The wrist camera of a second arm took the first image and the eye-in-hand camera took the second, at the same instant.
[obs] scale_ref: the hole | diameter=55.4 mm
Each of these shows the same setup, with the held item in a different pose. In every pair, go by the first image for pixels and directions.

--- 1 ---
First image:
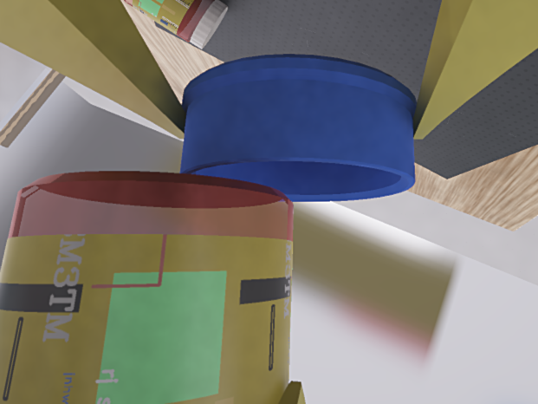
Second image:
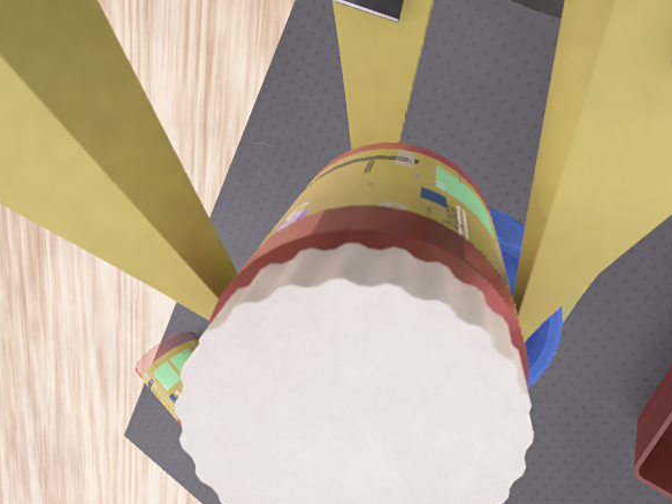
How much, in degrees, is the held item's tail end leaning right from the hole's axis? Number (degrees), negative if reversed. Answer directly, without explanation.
0.5

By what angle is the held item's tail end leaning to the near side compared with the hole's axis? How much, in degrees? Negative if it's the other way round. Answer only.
0.1
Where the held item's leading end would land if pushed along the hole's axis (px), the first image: (175, 167)

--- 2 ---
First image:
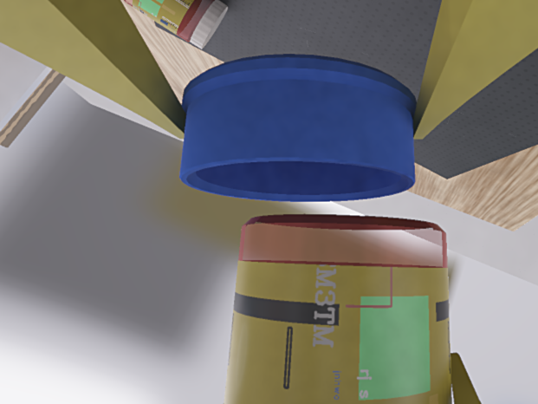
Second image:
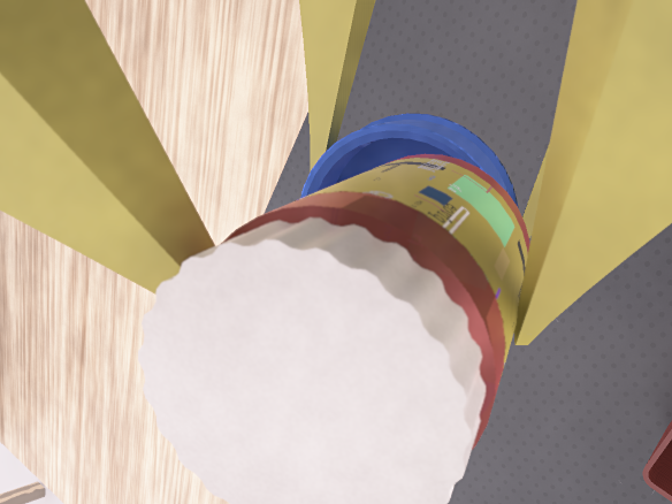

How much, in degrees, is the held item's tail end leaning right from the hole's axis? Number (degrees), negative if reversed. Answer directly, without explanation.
-1.8

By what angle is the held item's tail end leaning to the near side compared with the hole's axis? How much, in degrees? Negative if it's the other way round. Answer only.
-0.7
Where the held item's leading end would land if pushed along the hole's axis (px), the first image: (344, 184)
